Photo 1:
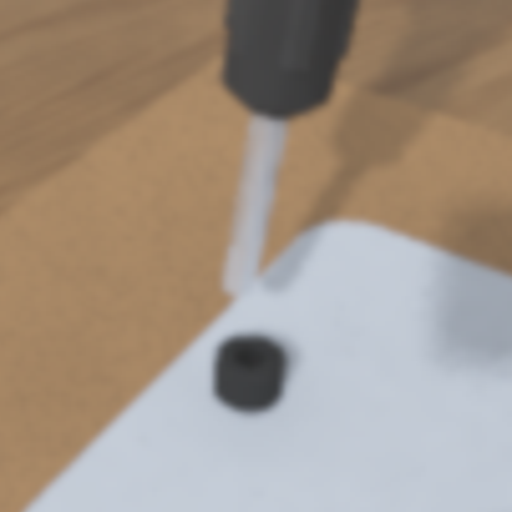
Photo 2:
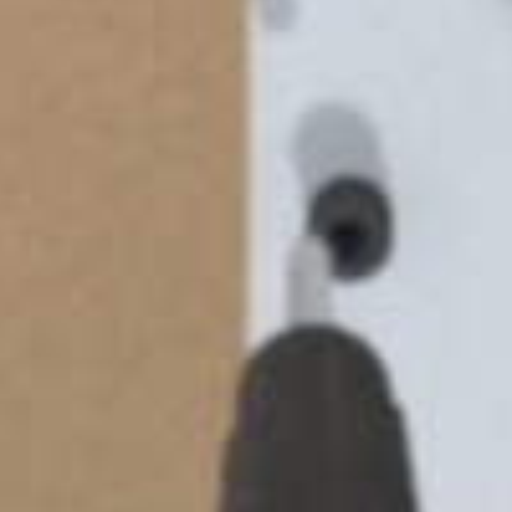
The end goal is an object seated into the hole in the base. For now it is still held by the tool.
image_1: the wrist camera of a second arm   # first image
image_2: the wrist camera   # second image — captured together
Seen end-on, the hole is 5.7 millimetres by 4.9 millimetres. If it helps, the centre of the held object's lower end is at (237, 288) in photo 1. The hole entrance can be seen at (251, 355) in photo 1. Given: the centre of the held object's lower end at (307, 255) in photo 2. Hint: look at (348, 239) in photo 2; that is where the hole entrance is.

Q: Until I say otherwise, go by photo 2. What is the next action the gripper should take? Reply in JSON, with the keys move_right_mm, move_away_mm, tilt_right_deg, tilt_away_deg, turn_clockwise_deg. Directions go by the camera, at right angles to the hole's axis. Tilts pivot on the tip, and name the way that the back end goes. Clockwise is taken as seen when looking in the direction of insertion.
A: {"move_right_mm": 4.8, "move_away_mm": 1.5, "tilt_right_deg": -4, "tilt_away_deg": 1, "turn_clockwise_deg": 3}
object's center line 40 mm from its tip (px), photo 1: (280, 65)
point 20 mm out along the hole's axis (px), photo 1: (263, 254)
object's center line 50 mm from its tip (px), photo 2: (317, 467)
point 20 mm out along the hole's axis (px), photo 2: (343, 306)
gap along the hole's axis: 10 mm
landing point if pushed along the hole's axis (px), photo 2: (312, 223)
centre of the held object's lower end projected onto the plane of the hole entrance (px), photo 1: (232, 337)
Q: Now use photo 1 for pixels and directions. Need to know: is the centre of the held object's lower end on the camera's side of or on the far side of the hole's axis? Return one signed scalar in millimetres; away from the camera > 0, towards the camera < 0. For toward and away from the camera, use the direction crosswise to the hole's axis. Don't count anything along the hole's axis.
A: 4
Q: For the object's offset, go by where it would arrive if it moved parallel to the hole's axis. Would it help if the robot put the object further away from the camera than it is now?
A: No
